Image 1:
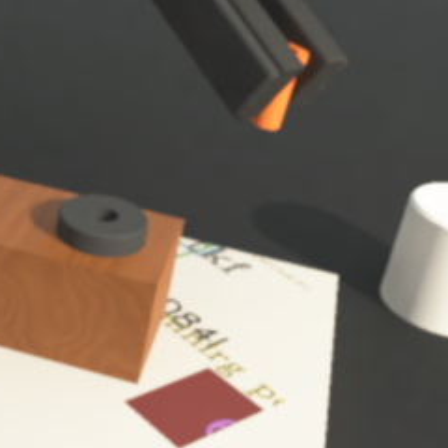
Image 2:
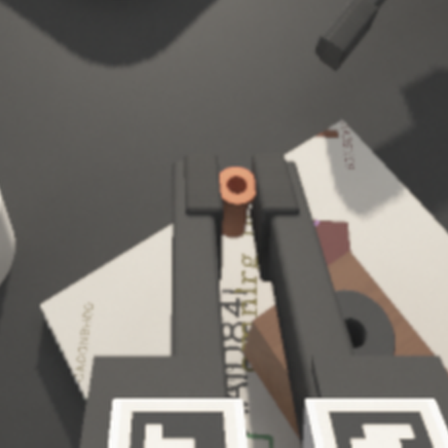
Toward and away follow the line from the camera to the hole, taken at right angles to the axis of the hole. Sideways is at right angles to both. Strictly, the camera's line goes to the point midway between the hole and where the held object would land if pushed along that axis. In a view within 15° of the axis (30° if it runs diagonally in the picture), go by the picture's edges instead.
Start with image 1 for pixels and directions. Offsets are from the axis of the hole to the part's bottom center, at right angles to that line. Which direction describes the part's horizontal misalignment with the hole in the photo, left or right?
Right
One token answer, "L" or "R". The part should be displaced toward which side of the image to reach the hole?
L
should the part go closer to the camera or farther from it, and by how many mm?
closer to the camera, 13.6 mm
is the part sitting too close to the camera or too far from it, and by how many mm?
too far from the camera, 13.6 mm
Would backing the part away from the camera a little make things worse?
Yes
